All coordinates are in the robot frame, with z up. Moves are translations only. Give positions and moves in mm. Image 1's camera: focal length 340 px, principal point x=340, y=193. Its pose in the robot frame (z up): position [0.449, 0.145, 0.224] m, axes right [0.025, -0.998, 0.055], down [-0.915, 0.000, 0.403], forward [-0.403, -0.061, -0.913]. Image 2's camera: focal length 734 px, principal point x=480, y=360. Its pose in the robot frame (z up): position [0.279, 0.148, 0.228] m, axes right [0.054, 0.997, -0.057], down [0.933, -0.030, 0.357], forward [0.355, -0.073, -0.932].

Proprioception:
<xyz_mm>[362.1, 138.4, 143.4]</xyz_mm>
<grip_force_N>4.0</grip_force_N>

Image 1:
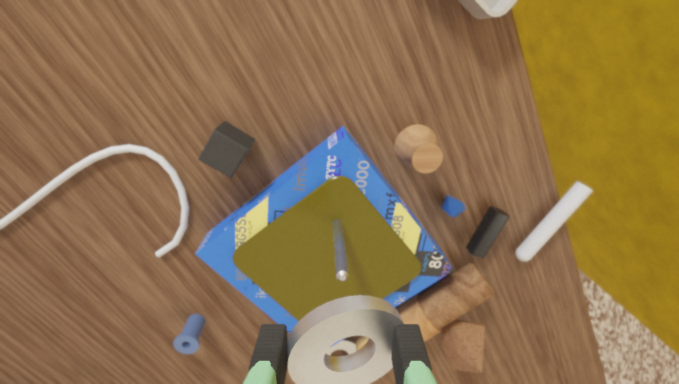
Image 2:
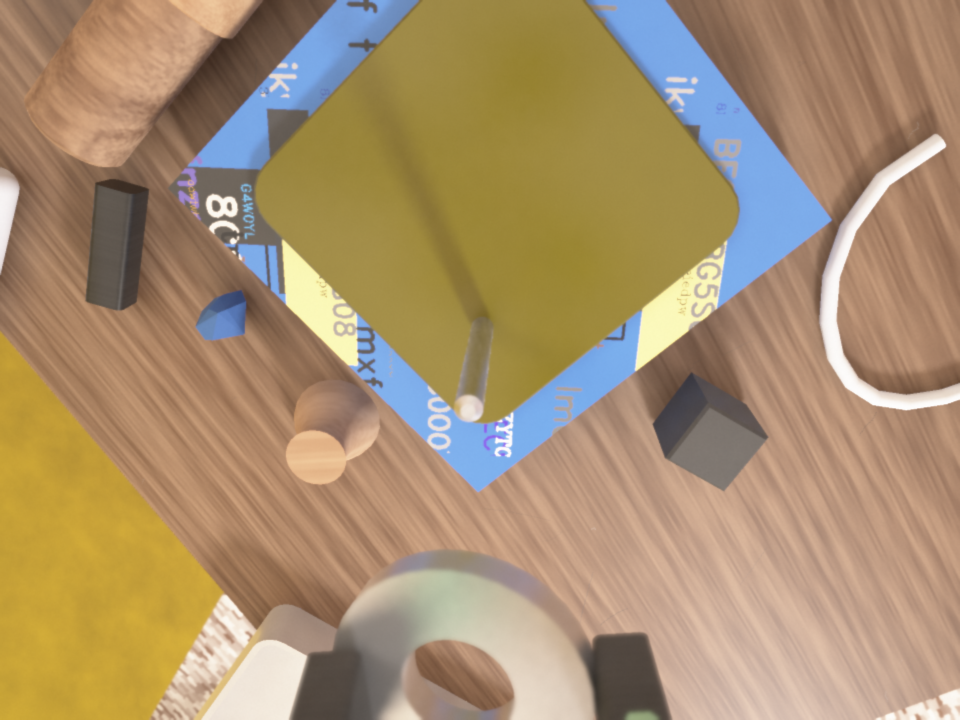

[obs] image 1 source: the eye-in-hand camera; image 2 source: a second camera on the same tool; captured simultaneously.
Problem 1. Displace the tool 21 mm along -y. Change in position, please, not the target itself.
[0.0, -21.0, 0.0]

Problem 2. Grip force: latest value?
4.0 N
